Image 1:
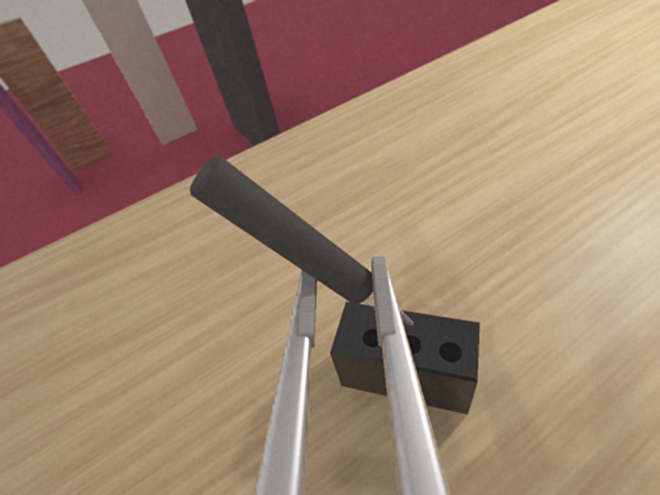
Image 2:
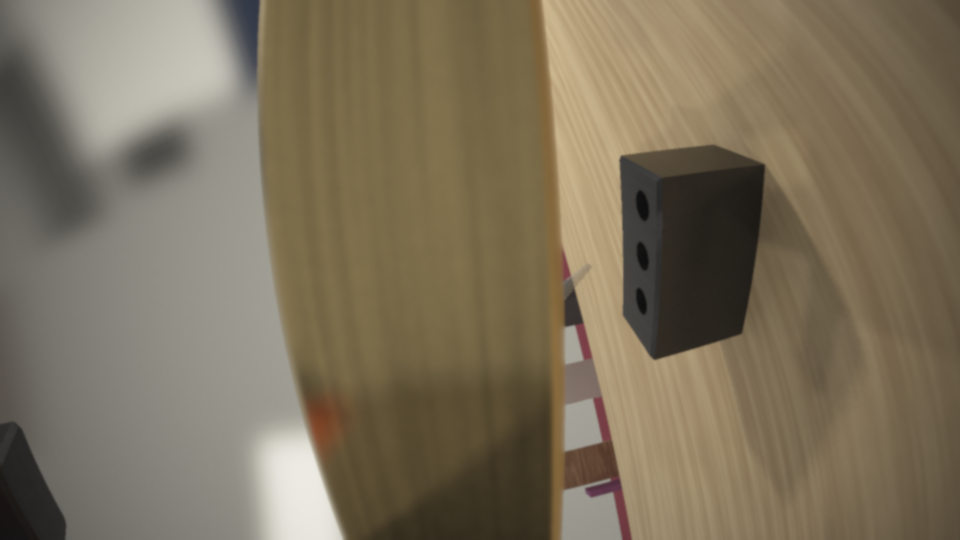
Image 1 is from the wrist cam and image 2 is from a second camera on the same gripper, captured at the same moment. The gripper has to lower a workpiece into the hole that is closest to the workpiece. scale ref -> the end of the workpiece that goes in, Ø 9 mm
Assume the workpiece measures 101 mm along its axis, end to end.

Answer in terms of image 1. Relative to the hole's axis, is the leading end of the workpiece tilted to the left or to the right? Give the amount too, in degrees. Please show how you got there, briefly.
Leading end at x=411, y=324
50 mm back along its center line: x=329, y=264
If it were straight, that would be at x=411, y=241
The difference has a component of 83.3 px to the left
At about 3.02 px/mm, that's 83.3 / 3.02 = 27.6 mm
Its tail end leans asin(27.6 / 50) = 34° that way, so its leading end points to the right
Answer: 34° right

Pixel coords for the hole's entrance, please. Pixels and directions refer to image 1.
x=410, y=344

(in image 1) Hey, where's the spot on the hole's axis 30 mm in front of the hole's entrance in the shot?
x=410, y=307

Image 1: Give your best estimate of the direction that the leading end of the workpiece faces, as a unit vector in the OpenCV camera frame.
[0.68, 0.51, 0.52]

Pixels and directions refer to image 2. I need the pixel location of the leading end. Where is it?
x=589, y=265

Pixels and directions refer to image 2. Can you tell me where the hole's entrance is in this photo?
x=642, y=256

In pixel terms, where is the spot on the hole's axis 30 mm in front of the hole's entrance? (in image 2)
x=552, y=274

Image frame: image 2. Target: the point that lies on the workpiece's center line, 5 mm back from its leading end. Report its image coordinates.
x=578, y=276

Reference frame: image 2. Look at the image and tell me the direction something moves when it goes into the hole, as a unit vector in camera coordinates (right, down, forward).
[0.98, -0.19, 0.01]

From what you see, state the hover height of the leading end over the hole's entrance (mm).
18.1

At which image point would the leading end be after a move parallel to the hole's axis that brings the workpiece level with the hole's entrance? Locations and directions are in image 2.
x=642, y=254

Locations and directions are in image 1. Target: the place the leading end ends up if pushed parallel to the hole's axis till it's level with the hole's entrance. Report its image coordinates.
x=412, y=345
